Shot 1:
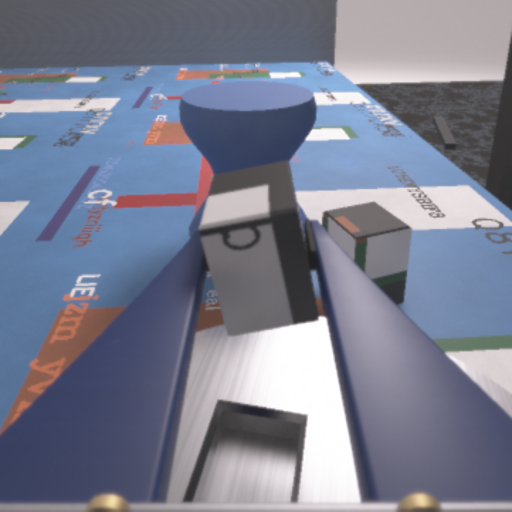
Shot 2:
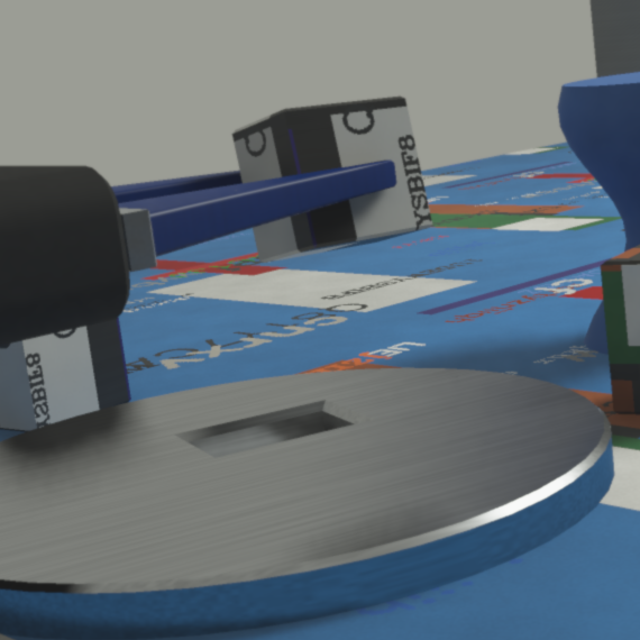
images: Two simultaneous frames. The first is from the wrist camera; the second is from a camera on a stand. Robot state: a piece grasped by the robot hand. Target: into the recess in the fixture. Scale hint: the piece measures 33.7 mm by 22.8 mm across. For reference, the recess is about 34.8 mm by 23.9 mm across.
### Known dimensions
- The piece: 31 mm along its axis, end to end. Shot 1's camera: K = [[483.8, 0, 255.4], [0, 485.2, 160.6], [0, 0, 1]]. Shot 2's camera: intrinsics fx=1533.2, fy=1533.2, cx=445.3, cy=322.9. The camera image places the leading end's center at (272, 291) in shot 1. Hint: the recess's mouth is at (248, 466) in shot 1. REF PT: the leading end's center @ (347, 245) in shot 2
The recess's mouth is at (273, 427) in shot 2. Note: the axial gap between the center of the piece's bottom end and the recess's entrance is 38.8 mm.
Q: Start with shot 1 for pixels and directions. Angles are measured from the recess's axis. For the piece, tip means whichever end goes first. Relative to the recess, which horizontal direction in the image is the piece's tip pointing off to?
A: Right
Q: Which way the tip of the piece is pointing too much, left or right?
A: It points too much to the right.
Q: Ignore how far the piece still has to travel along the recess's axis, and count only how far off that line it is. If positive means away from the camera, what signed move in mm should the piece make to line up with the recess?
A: -21.9 mm
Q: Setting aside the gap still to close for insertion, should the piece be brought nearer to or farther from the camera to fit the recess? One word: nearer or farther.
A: nearer
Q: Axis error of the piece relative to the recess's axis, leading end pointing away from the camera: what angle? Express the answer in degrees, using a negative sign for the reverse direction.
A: -2
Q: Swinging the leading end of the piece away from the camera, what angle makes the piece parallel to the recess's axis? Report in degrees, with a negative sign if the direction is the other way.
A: 2
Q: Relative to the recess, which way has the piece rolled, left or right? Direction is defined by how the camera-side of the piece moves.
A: right
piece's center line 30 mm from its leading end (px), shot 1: (249, 193)
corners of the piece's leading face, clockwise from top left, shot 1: (237, 267), (305, 254), (317, 322), (232, 336)
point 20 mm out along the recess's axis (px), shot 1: (247, 408)
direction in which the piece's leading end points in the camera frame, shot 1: [0.21, 0.93, 0.32]
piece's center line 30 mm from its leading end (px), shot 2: (319, 117)
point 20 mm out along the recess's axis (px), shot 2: (262, 342)
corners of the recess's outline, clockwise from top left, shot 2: (184, 434), (321, 402), (363, 419), (220, 454)
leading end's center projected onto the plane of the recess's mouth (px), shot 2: (367, 407)
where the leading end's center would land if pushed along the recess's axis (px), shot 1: (272, 398)
